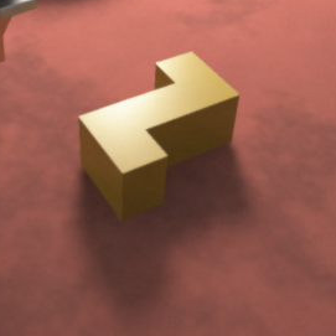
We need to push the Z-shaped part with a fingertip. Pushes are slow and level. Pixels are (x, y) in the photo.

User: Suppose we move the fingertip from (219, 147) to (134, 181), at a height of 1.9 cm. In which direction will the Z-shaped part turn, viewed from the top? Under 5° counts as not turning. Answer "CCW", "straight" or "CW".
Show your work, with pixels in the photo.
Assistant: In the photo, it goes mostly left.
The center of mass is at (159, 129).
The push's line passes below the center of mass.
Pushing left, below the center of mass, turns it clockwise.
Answer: CW
